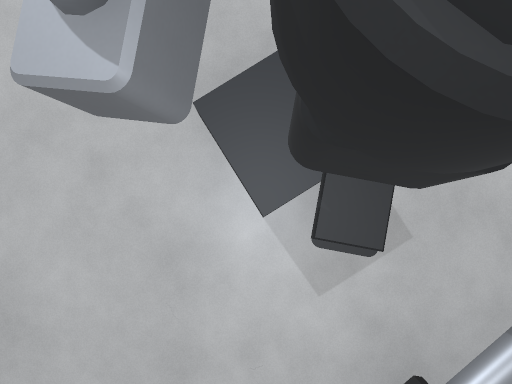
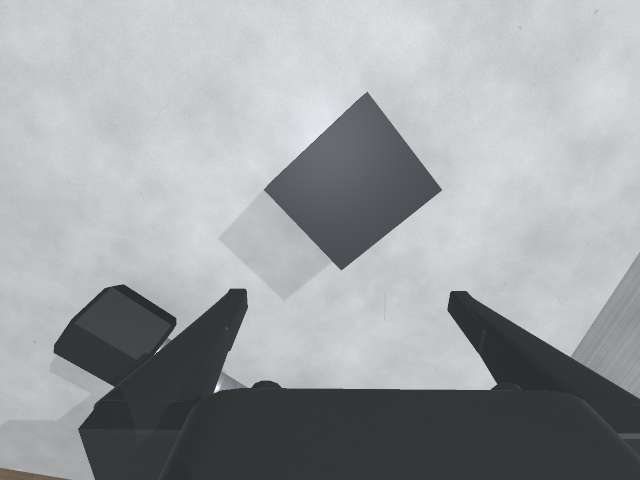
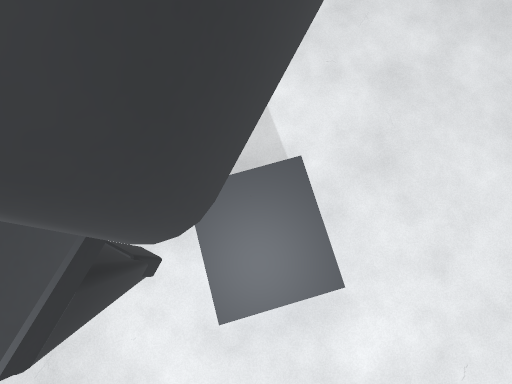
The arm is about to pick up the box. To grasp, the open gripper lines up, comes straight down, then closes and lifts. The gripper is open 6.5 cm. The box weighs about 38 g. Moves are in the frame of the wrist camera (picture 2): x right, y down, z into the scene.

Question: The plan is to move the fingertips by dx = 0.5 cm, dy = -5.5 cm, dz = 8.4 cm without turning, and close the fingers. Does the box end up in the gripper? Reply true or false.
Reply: false

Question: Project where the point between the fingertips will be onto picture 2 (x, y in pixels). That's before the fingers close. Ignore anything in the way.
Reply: (344, 181)

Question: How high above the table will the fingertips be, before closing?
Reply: 1.0 cm

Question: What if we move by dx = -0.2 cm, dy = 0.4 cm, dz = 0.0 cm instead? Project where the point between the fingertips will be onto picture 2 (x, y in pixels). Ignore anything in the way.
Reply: (342, 312)

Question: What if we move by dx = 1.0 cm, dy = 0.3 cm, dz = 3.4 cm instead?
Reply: (363, 291)

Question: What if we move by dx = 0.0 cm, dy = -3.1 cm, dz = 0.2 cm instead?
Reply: (347, 204)

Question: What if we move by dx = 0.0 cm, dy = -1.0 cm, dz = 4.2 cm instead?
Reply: (339, 259)

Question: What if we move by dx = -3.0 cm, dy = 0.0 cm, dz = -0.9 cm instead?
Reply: (249, 305)

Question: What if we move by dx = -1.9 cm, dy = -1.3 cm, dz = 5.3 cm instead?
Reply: (300, 251)

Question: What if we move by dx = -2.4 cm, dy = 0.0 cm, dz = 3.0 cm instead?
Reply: (284, 285)

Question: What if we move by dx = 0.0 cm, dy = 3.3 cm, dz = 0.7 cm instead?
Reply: (346, 392)
